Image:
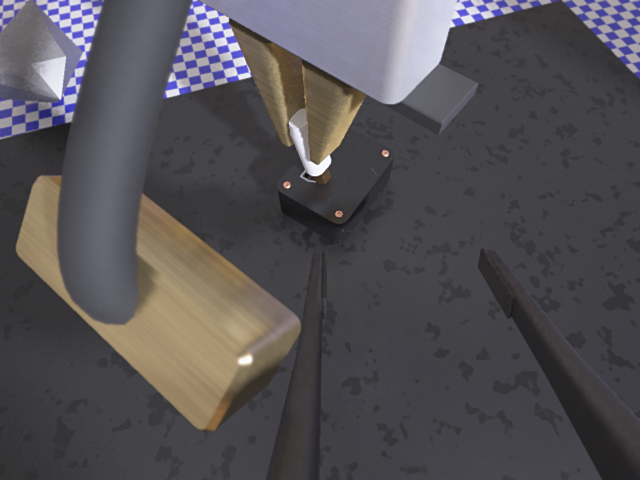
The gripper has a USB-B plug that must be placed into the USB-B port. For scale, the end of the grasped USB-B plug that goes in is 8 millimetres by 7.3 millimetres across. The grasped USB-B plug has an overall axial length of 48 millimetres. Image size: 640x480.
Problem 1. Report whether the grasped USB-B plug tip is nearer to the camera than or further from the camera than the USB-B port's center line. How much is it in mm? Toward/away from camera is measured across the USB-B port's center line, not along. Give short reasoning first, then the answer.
Bottom at [323, 178], USB-B port at [311, 174]
Gap along the axis ≈ 2.4 mm
Pushed straight in, it lands at [323, 180]
Its miss has a component of 6.7 px nearer to the camera
Scale that way ≈ 1.45 px/mm
Offset = 6.7 / 1.45 = 4.6 mm
=> 4.6 mm nearer
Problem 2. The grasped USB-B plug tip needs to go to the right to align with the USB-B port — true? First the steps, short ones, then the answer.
Bottom at [323, 178], USB-B port at [311, 174]
Gap along the axis ≈ 2.4 mm
Pushed straight in, it lands at [323, 180]
Its miss has a component of 11.3 px to the right
Scale that way ≈ 1.78 px/mm
Offset = 11.3 / 1.78 = 6.3 mm
=> no
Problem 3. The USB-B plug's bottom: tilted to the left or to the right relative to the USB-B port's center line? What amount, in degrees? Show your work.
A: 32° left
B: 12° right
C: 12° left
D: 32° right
Bottom at [323, 178]
30 mm back along its center line: [310, 143]
If it were straight, that would be at [323, 142]
The difference has a component of 12.9 px to the left
At about 2.02 px/mm, that's 12.9 / 2.02 = 6.4 mm
Its top leans asin(6.4 / 30) = 12° that way, so its bottom points to the right
=> B
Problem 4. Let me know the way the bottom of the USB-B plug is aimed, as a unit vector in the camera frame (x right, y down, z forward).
[0.22, 0.46, 0.86]
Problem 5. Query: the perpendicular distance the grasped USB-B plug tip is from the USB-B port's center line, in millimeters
7.8
